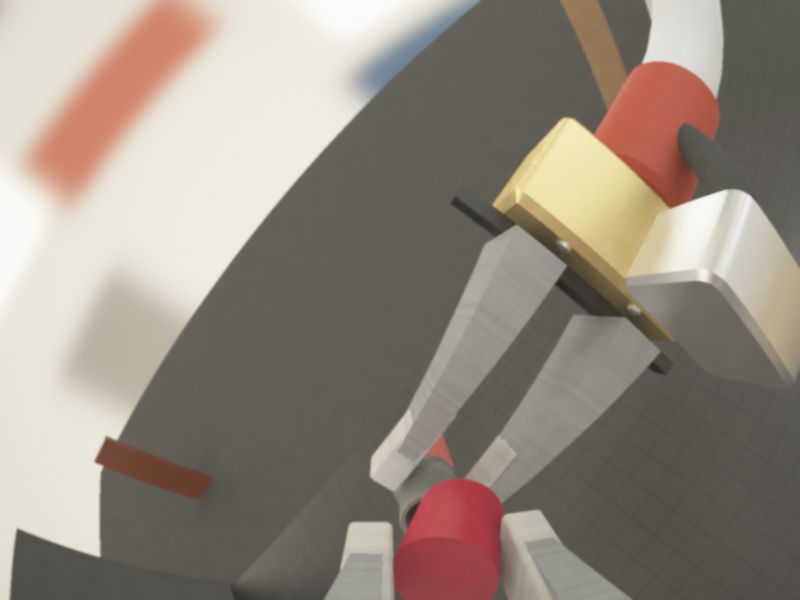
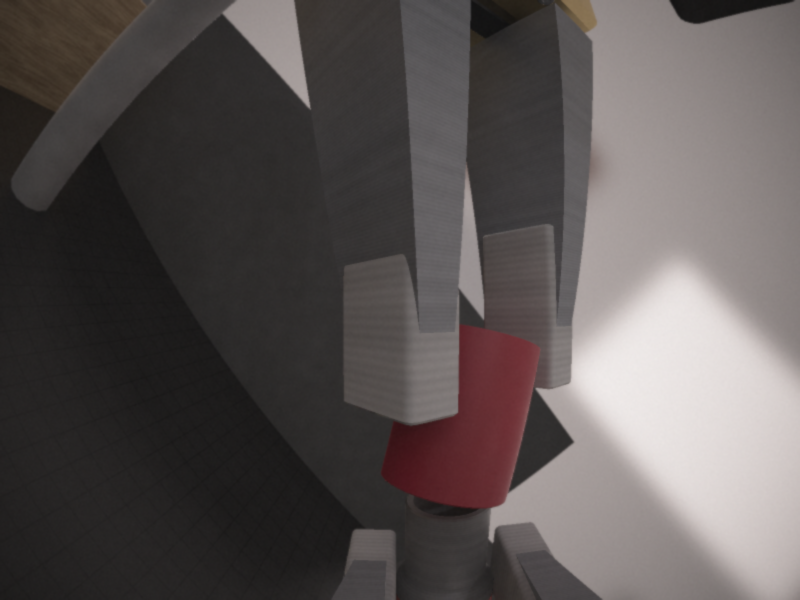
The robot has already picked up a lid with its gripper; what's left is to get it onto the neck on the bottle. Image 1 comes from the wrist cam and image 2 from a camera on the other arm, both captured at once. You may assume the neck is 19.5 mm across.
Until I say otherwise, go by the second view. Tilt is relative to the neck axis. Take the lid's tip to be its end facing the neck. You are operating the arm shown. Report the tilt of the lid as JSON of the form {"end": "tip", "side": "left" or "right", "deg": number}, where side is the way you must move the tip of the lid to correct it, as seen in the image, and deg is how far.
{"end": "tip", "side": "right", "deg": 12}

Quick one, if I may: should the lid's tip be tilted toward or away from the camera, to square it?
Away

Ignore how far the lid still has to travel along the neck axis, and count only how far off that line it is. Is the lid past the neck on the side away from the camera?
No

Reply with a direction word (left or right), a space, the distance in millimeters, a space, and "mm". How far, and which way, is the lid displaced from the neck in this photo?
left 1.2 mm
